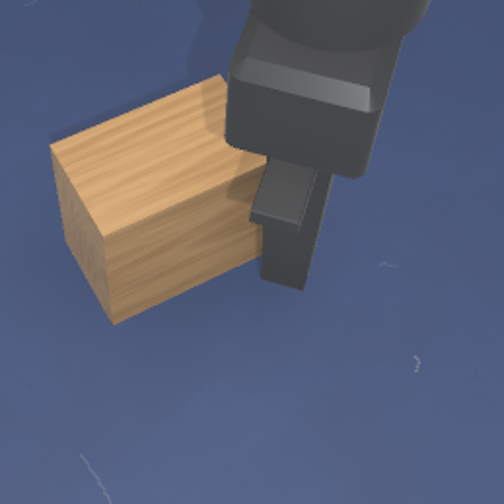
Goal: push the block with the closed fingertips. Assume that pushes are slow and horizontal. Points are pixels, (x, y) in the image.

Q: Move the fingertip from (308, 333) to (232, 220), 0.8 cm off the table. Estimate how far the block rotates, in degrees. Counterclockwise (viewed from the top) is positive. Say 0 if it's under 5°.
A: 31
